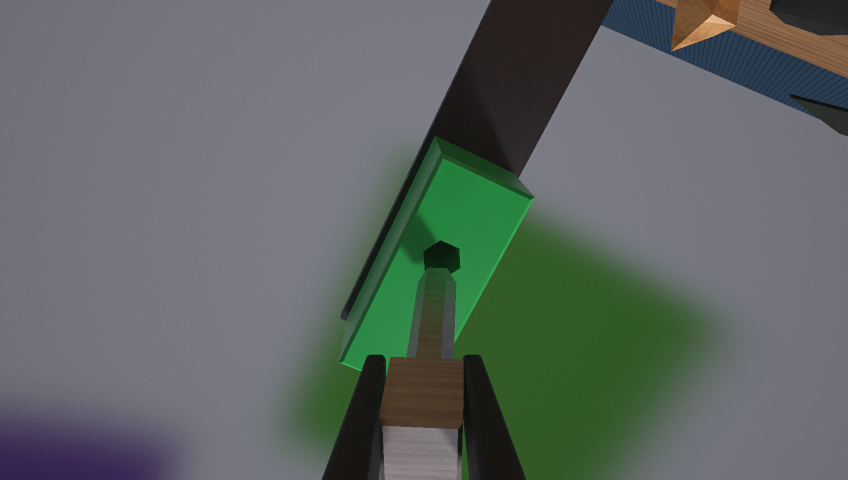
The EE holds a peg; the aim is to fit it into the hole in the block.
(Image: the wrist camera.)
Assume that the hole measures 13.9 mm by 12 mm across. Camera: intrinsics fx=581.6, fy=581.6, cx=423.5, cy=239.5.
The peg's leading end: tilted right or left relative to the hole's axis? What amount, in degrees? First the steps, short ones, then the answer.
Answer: Leading end at (437, 282)
50 mm back along its center line: (427, 381)
If it were straight, that would be at (448, 361)
The difference has a component of 24.2 px left
At about 4.11 px/mm, that's 24.2 / 4.11 = 5.9 mm
Its tail end leans asin(5.9 / 50) = 7° that way, so its leading end points right
Answer: Right, 7 deg
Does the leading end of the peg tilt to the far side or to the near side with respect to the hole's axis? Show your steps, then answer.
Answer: If it were straight, the peg would be seen about 23° from end-on
It's seen about 29° from end-on
Its tail end leans 29 - 23 = 6° to the far side, so its leading end points to the near side
Answer: Near side
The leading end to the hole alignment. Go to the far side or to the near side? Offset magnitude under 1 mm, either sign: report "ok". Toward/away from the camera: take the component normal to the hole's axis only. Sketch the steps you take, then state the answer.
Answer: Leading end at (437, 282), hole at (441, 259)
Gap along the axis ≈ 8.1 mm
Pushed straight in, it lands at (435, 273)
Its miss has a component of 12.4 px to the far side
Scale that way ≈ 2.79 px/mm
Offset = 12.4 / 2.79 = 4.4 mm
Answer: Near side
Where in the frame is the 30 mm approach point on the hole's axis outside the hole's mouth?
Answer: (448, 296)
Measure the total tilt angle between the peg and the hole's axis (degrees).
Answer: 9 deg
